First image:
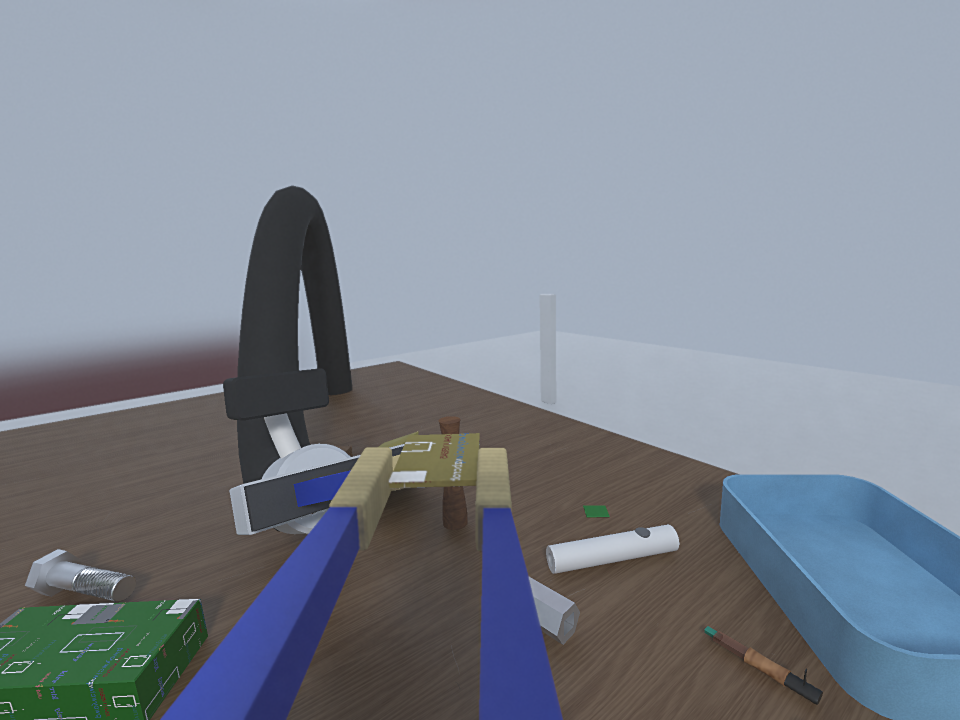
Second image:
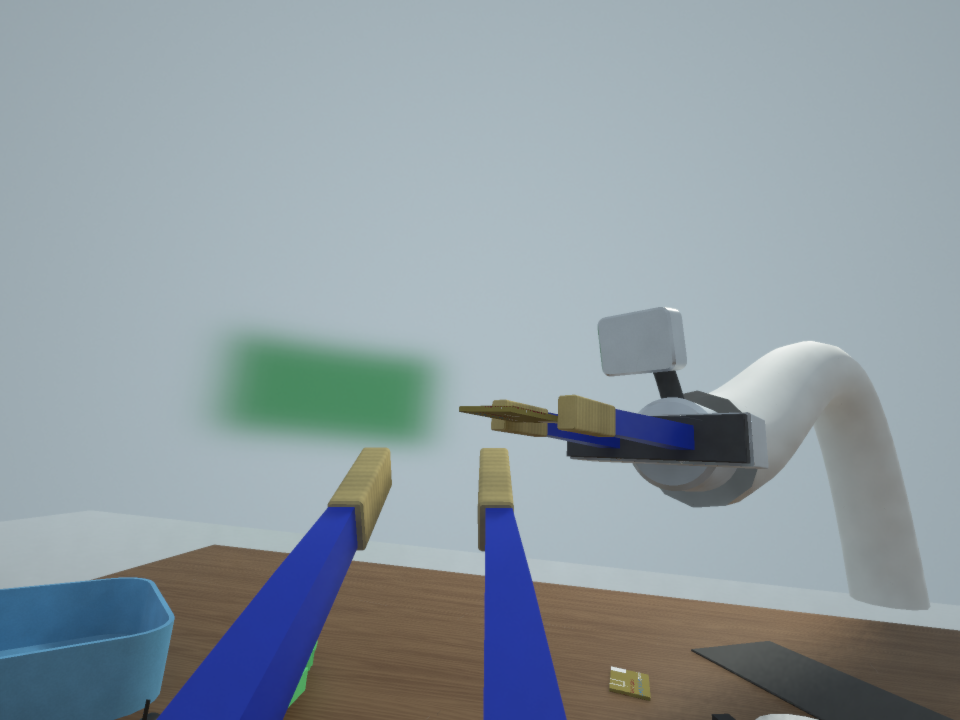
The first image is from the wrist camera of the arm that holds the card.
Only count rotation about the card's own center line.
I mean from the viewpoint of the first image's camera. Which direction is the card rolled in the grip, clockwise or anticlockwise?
anticlockwise
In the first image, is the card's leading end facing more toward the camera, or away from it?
away
